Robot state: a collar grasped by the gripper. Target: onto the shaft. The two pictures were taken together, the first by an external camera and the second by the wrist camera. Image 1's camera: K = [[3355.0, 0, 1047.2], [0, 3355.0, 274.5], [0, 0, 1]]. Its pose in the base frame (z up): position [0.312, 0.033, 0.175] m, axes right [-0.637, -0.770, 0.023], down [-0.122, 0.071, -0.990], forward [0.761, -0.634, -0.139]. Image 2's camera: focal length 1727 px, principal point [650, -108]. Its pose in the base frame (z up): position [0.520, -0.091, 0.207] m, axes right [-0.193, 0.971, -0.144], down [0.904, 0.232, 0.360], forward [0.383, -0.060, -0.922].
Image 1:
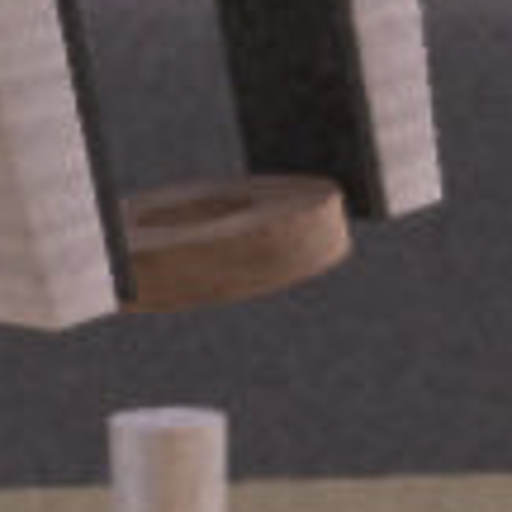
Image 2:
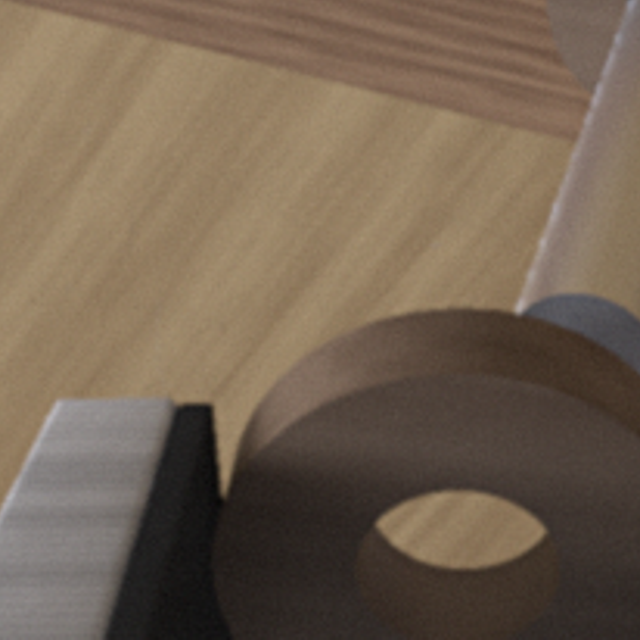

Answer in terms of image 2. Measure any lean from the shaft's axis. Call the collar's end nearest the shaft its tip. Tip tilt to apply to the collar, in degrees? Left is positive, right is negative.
-11°
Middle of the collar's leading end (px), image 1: [206, 272]
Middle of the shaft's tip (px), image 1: [167, 418]
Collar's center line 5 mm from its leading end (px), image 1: [195, 219]
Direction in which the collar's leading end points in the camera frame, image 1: [0.12, 0.96, 0.26]
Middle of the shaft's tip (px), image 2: [582, 361]
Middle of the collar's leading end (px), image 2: [464, 494]
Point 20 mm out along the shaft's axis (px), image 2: [512, 598]
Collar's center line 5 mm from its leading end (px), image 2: [459, 561]
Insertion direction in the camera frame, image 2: [0.14, -0.36, 0.92]
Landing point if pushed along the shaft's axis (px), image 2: [513, 355]
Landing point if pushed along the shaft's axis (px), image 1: [208, 412]

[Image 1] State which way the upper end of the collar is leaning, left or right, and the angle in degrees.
Left, 10 degrees

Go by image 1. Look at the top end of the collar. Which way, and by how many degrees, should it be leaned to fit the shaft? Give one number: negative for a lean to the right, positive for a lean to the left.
-10°
